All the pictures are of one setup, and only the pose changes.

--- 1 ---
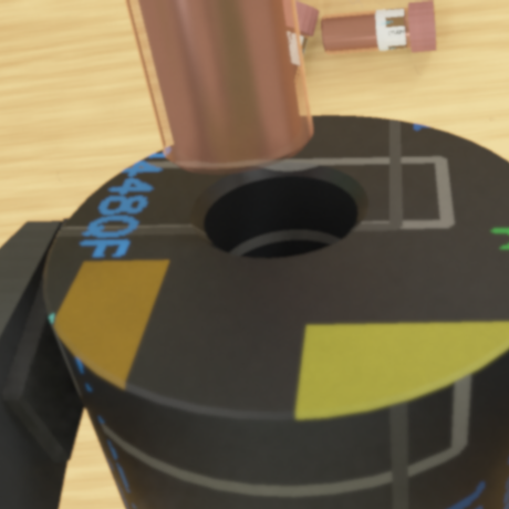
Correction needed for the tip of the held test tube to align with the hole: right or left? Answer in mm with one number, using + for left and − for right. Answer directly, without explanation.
-3.7

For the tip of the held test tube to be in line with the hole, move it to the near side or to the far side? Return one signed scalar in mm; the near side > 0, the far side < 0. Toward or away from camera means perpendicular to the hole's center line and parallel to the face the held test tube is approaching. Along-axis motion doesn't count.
1.5

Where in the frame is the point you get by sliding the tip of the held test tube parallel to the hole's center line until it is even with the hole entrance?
(249, 203)

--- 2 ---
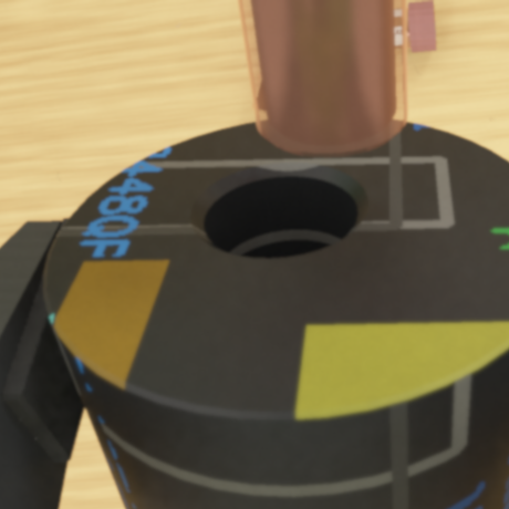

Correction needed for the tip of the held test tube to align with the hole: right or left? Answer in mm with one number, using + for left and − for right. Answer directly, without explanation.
7.4

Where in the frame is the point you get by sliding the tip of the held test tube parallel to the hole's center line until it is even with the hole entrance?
(338, 201)

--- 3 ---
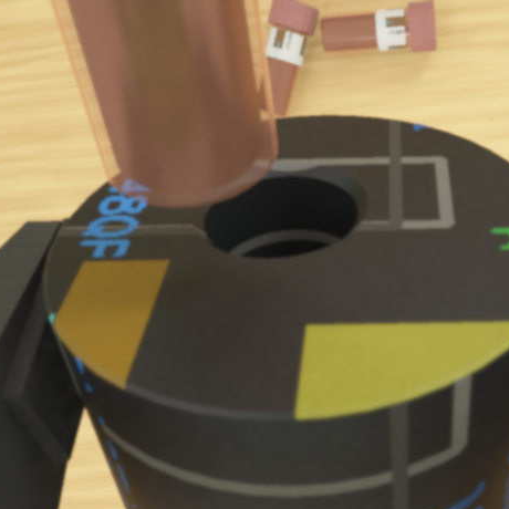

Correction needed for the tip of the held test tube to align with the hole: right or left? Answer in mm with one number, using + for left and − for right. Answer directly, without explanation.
-8.7

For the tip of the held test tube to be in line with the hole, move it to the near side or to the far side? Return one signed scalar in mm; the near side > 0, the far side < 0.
-9.0

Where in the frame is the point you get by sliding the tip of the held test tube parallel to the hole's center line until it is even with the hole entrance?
(213, 257)

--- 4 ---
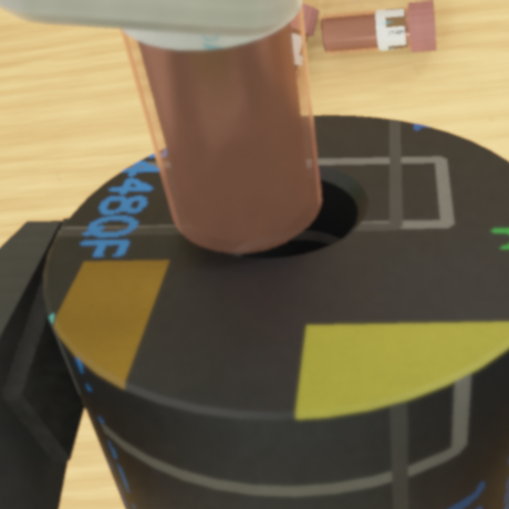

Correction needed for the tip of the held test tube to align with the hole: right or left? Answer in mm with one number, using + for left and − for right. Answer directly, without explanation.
-3.8

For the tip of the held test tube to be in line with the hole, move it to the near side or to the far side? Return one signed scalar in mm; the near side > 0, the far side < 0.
-2.5

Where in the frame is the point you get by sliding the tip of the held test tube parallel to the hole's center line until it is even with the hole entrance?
(250, 221)

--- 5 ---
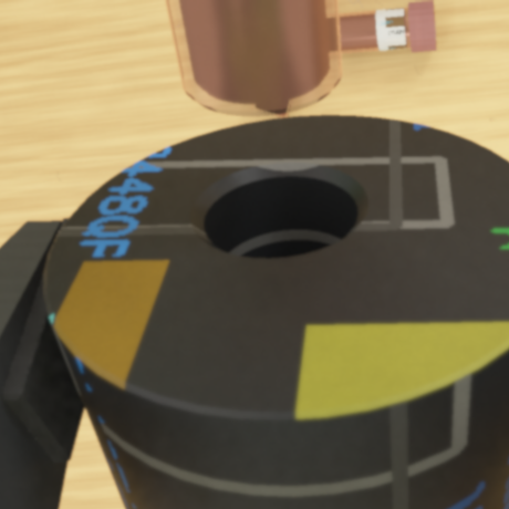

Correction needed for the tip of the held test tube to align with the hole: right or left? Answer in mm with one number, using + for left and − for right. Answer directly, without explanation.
0.0

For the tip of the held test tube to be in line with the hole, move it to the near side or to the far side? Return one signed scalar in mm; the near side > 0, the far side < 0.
0.0

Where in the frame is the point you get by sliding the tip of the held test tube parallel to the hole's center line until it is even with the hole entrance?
(280, 206)

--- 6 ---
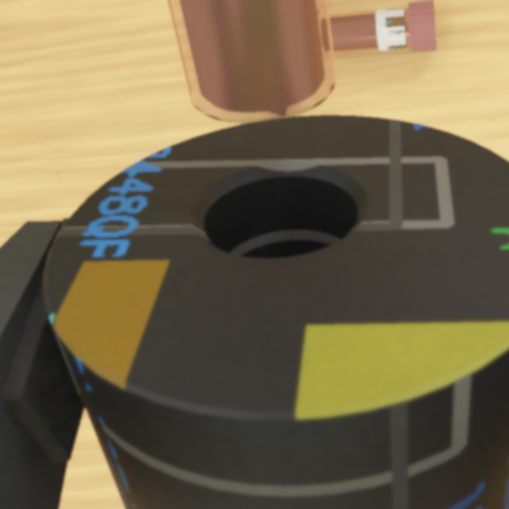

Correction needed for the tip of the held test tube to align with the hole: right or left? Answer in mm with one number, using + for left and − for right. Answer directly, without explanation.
0.0

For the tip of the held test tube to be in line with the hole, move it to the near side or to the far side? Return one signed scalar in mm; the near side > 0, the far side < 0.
6.3

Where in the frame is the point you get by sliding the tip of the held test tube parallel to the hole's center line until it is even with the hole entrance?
(276, 180)

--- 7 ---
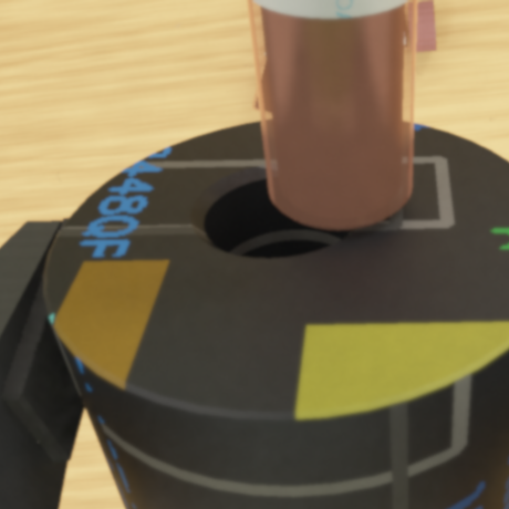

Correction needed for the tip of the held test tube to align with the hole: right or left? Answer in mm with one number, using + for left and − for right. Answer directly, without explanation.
7.7

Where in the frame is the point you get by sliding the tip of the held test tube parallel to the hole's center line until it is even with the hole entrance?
(341, 201)

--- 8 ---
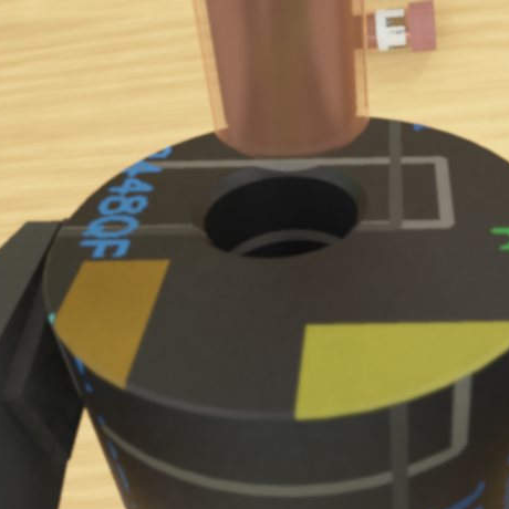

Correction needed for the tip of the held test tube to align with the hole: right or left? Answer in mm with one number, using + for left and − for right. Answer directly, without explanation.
2.6

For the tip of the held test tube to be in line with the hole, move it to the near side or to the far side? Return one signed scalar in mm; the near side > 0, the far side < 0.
-1.3

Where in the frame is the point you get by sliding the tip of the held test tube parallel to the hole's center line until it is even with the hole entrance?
(302, 209)
